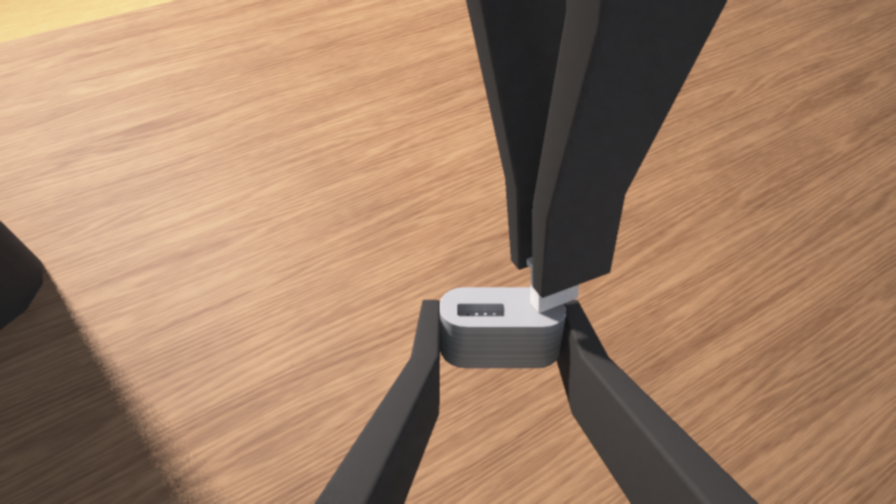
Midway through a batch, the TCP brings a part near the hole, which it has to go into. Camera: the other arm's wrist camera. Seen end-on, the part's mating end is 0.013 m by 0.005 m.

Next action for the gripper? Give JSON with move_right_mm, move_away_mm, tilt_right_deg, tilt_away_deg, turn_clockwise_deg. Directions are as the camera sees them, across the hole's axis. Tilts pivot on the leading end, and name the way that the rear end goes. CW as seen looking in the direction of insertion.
{"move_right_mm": -20.2, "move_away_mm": -6.6, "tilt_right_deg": 5, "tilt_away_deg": 7, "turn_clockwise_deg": 22}
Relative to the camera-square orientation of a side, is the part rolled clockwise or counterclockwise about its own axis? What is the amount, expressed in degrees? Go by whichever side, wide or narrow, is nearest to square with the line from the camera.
counterclockwise, 33°
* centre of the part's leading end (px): (554, 300)
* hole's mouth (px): (481, 309)
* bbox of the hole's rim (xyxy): [456, 303, 506, 316]
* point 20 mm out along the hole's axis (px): (484, 250)
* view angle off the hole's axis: 50°
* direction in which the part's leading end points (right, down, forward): [0.11, 0.78, 0.62]
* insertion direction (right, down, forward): [0.00, 0.84, 0.55]
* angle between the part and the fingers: 0°
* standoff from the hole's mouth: 1.1 mm
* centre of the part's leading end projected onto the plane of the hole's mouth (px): (553, 303)
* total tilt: 8°
